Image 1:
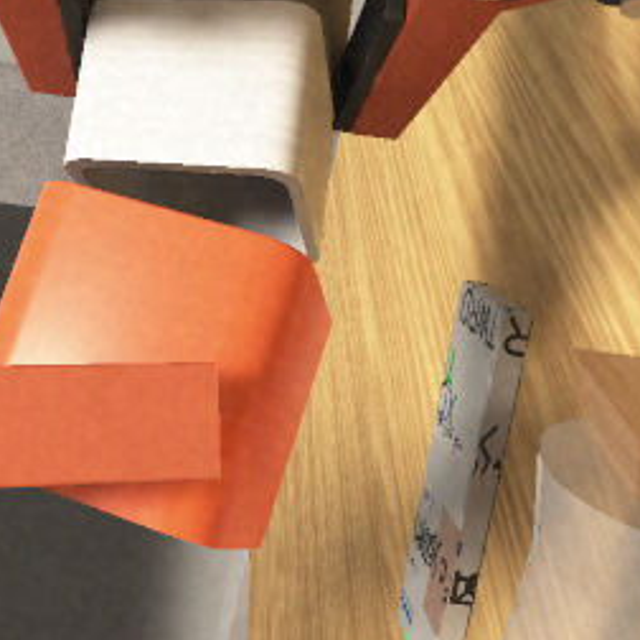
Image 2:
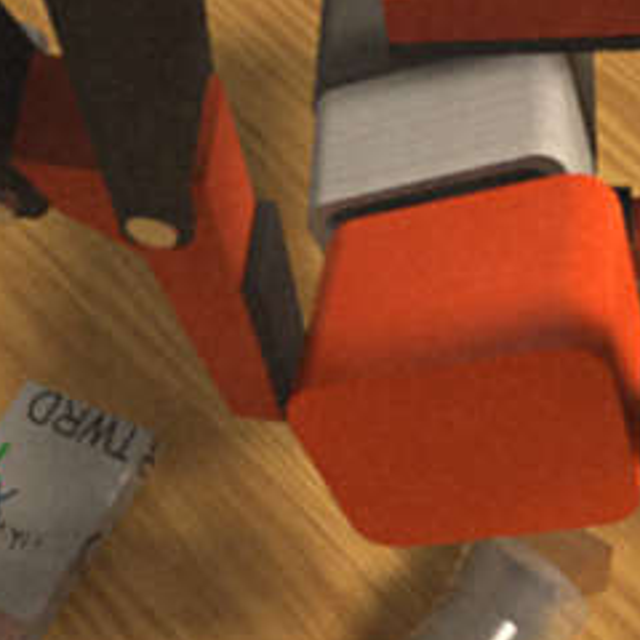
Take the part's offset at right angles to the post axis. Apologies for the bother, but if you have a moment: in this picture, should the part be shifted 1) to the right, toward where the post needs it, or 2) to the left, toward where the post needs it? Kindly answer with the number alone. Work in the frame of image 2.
2

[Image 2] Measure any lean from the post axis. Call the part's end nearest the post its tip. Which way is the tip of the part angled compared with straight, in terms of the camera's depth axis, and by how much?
Away from the camera, 11°

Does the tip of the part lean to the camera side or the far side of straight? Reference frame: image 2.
It leans to the far side, by 11°.

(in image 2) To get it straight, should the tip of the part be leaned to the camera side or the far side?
Lean it 11° to the camera side.

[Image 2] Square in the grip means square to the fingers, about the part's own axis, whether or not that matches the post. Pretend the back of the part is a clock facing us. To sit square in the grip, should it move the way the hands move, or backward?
It should move the way the hands move, 22°.

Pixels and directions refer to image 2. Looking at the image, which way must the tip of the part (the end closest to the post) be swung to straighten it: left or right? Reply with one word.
left
